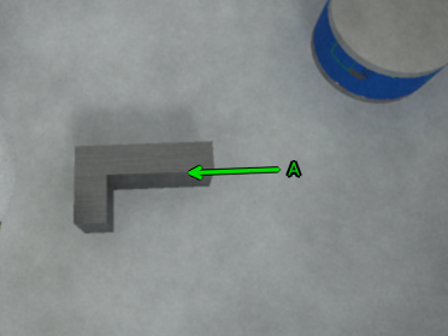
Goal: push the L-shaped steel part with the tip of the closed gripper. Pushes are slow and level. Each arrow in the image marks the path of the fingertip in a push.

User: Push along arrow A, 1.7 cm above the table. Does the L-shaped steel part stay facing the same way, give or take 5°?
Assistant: Yes.
